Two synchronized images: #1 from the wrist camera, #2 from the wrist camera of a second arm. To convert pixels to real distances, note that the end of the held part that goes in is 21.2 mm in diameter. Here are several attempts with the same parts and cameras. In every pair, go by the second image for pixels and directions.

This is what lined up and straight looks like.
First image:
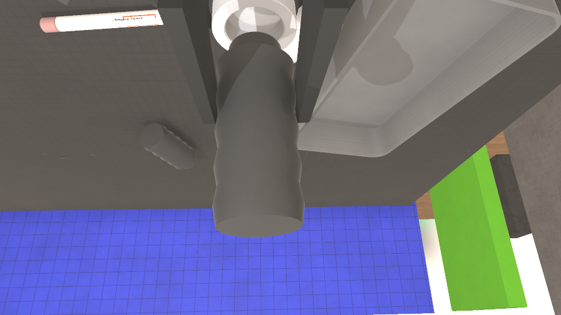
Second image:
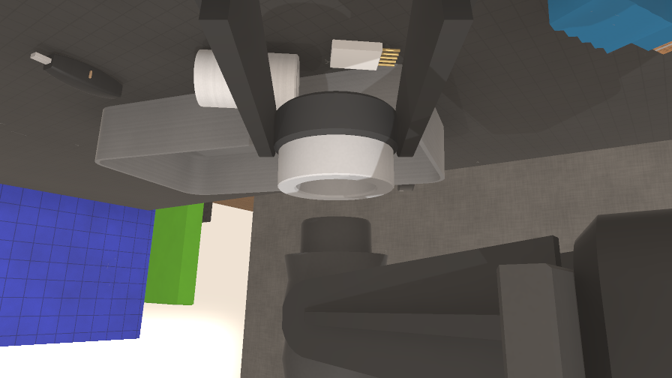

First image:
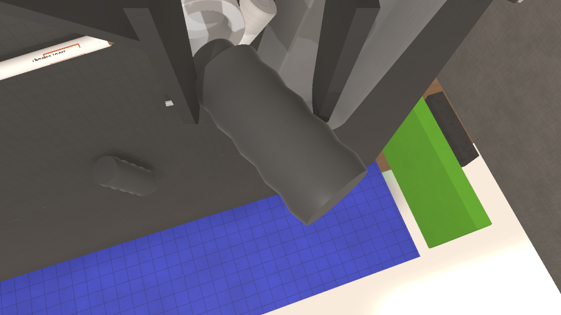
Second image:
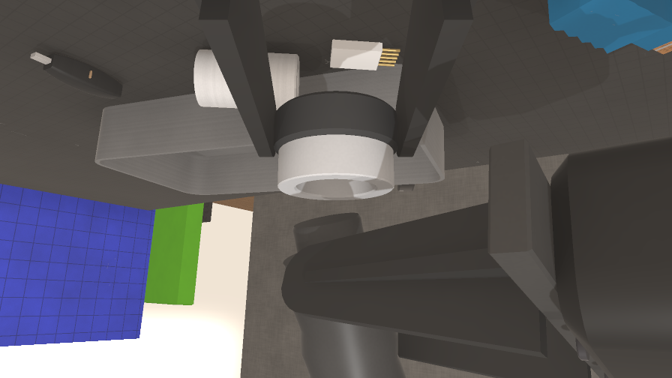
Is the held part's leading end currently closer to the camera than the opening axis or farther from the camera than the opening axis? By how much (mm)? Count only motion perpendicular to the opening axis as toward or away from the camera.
farther, 2.3 mm

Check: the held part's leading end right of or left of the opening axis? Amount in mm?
left, 3.0 mm

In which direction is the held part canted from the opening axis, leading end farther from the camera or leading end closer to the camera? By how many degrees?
closer, 17 degrees
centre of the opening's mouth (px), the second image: (335, 189)

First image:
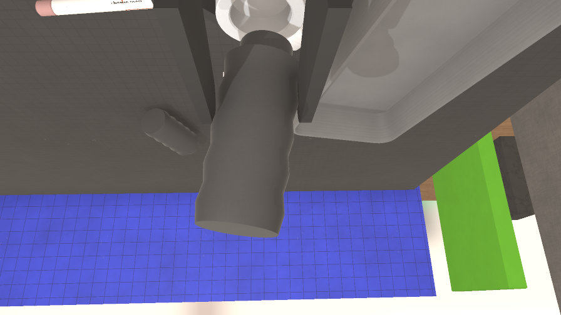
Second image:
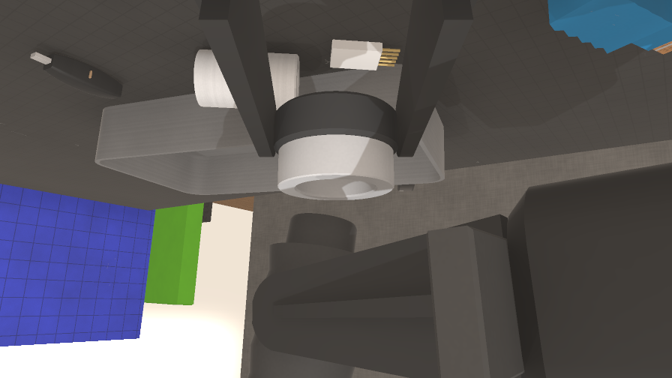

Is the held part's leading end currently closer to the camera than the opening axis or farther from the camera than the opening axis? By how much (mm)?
farther, 5.2 mm

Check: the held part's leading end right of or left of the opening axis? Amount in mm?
left, 3.7 mm

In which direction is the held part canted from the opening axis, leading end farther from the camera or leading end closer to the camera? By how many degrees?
farther, 6 degrees
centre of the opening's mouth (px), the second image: (335, 189)

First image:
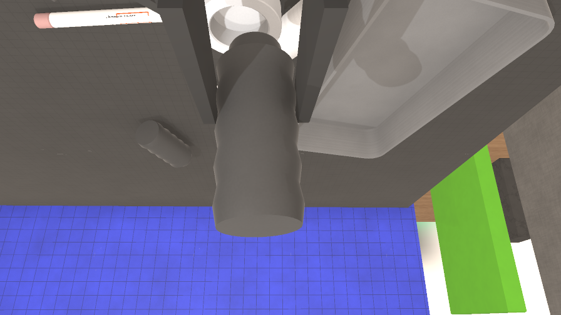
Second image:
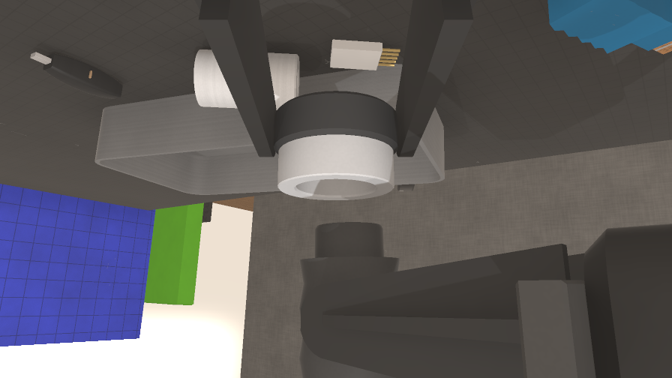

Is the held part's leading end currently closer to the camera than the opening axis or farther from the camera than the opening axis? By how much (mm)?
farther, 5.3 mm

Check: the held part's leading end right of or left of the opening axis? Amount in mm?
right, 3.9 mm

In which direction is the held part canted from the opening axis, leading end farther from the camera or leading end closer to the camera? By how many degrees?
closer, 1 degree
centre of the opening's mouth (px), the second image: (335, 189)
